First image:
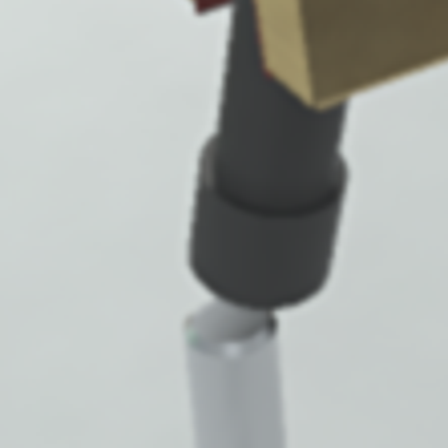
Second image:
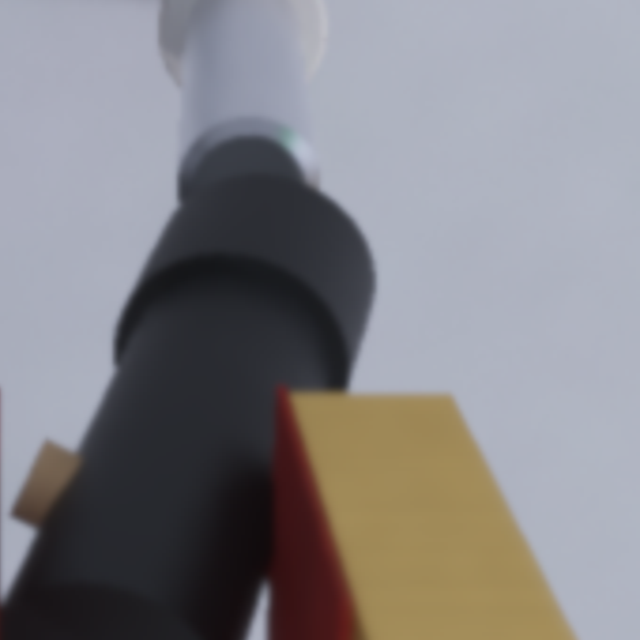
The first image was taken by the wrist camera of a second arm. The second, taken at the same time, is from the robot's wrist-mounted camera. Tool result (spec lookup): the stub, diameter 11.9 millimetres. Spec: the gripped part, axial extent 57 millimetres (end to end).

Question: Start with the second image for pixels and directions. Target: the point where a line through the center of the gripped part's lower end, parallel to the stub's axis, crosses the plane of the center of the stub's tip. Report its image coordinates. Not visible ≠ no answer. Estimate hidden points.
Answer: (263, 251)
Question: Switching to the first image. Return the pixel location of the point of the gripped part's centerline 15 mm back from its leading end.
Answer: (273, 168)
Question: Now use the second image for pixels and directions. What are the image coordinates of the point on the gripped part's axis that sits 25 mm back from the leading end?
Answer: (204, 425)
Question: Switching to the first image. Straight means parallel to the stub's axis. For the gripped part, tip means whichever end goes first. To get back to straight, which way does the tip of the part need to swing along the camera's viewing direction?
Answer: Toward the camera
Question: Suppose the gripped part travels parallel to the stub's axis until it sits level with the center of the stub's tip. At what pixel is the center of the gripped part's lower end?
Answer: (262, 299)
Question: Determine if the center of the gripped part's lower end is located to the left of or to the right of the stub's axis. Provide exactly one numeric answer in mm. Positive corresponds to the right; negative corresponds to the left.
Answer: +4.2
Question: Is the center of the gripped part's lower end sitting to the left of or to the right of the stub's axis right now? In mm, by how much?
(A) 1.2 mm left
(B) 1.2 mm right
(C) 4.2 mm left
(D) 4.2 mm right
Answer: D
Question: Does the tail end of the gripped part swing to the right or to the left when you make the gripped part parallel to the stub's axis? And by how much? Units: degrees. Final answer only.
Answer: left, 10 degrees
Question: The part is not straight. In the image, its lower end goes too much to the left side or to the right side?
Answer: left
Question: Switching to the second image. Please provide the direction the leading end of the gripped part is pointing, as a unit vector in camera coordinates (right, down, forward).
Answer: [0.26, -0.51, 0.82]
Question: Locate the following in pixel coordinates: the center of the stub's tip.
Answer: (248, 191)
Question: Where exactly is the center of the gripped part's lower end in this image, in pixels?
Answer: (264, 276)
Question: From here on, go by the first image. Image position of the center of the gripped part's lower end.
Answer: (259, 260)
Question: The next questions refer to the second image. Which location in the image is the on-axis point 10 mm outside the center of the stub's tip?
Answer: (250, 230)
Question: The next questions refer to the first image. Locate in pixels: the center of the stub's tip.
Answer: (229, 318)
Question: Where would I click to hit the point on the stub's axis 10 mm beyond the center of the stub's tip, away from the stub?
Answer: (224, 253)
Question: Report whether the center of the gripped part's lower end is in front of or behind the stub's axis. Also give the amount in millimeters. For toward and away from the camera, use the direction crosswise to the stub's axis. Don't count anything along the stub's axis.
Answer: behind, 3.3 mm
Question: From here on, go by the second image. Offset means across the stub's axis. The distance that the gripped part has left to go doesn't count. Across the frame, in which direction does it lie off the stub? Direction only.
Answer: right
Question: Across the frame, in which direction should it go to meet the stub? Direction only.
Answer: left
